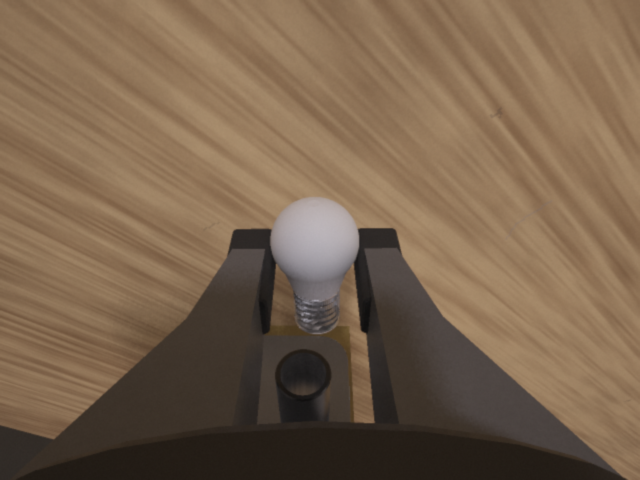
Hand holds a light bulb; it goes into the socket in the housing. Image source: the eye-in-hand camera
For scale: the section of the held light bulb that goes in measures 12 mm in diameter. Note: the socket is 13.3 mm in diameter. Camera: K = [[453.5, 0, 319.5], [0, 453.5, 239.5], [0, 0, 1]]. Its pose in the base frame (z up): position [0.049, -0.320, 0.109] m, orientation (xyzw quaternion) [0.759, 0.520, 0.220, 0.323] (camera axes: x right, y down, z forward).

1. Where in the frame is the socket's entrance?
[303, 373]
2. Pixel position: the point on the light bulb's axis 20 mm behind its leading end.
[315, 258]
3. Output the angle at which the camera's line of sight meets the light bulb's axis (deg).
44.9°
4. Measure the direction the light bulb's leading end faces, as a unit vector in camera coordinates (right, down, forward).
[0.02, 0.82, 0.58]
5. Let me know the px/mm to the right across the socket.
3.4
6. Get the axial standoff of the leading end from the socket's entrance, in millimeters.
21.3 mm
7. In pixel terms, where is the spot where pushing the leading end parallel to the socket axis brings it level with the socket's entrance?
[316, 359]
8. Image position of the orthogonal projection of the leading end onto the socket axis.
[301, 333]
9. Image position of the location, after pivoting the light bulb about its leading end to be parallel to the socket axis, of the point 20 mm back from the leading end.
[317, 269]
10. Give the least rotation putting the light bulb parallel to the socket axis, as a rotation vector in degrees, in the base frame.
[4, 10, -2]
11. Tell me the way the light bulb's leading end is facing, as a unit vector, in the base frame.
[0.92, -0.34, 0.19]
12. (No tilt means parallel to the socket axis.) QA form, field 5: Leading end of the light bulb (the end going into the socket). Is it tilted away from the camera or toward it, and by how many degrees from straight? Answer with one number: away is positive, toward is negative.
-10.9°
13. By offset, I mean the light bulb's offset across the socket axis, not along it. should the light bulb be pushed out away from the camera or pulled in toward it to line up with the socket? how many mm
pulled in toward the camera, 4.4 mm
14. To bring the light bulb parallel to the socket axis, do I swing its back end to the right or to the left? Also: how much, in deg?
Right, 1.4°
